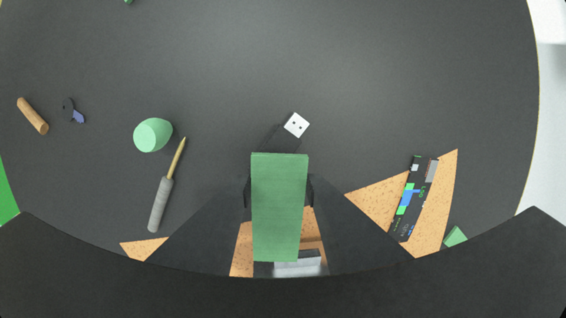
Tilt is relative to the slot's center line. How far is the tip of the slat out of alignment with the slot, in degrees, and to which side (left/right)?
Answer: 3 degrees, left
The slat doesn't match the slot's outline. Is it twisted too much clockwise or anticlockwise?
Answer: clockwise
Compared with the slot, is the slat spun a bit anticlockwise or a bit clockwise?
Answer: clockwise
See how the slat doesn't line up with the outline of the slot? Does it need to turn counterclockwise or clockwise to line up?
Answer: counterclockwise
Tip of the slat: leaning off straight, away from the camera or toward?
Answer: Toward
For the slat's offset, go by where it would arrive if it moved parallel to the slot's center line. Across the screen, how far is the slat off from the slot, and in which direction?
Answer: 14.9 mm to the left
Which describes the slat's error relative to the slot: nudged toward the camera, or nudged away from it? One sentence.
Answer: It's nudged toward the camera.
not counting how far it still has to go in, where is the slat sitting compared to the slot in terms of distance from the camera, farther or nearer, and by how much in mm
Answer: nearer, 7.3 mm
